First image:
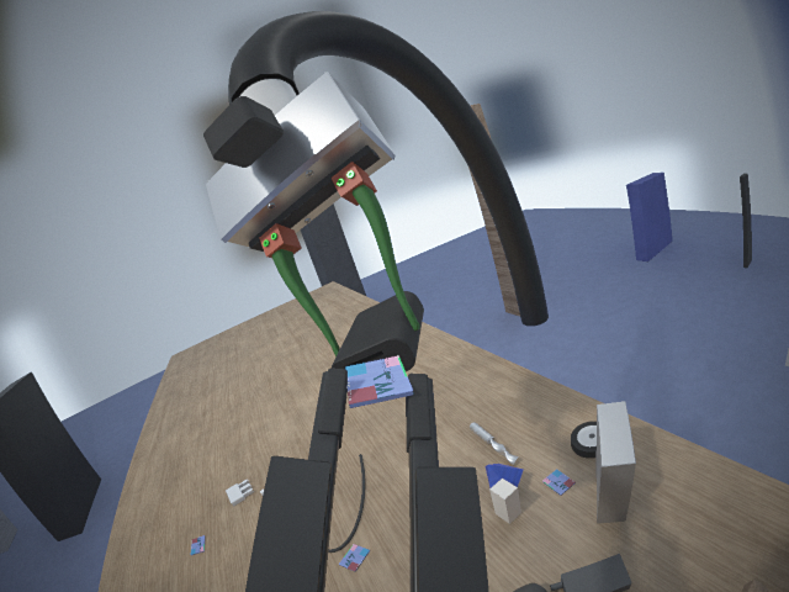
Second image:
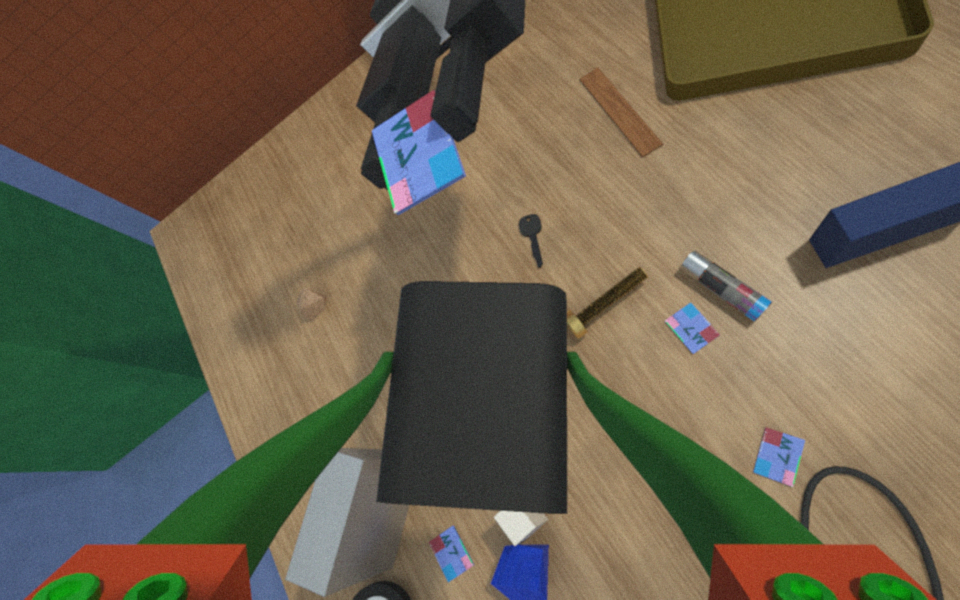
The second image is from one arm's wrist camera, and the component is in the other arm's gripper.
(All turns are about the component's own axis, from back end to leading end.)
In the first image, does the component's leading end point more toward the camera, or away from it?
Away
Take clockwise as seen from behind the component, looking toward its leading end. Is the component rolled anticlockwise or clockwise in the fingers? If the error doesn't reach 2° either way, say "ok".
Anticlockwise
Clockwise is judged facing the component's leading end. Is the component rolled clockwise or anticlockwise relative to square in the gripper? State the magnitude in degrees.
Clockwise, 14°
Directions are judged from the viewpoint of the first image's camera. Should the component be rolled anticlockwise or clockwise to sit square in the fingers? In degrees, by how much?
Clockwise, 14°
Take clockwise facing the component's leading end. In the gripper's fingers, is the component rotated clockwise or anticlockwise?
Clockwise
